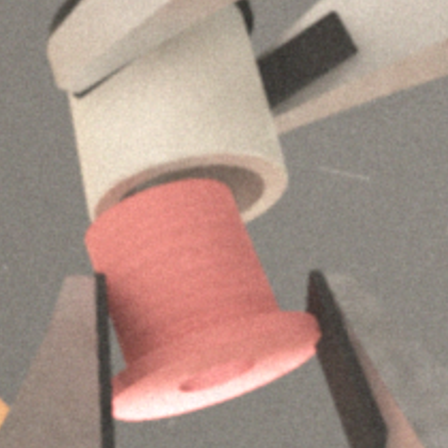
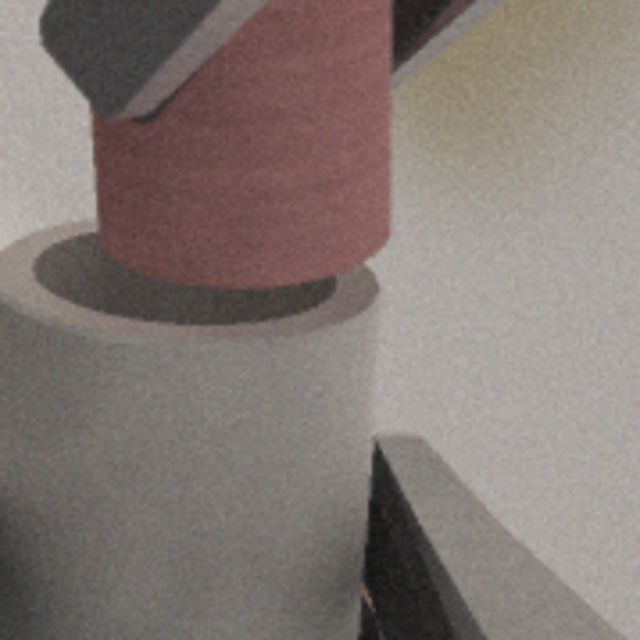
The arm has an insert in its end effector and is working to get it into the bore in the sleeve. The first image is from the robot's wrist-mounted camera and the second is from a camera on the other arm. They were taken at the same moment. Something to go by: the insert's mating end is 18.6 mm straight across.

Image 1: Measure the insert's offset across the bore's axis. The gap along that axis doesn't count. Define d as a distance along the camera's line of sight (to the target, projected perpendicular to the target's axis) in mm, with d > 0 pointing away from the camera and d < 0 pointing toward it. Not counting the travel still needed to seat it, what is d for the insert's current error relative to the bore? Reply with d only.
-2.3
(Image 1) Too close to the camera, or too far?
Too close.
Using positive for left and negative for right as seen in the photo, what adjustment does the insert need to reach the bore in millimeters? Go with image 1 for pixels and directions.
-4.2 mm
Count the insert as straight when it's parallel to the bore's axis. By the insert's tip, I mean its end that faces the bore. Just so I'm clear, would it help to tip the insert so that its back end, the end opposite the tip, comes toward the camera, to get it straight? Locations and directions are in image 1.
Yes
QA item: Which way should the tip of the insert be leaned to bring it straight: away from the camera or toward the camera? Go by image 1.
The tip should be leaned 2° away from the camera.
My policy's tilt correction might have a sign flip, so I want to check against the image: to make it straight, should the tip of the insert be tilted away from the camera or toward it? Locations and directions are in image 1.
The tip should be tilted away from the camera.
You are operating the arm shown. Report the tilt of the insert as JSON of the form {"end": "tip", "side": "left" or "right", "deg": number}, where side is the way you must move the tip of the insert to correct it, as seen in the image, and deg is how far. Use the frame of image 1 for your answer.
{"end": "tip", "side": "right", "deg": 8}
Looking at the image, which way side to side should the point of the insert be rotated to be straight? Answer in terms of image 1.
Right
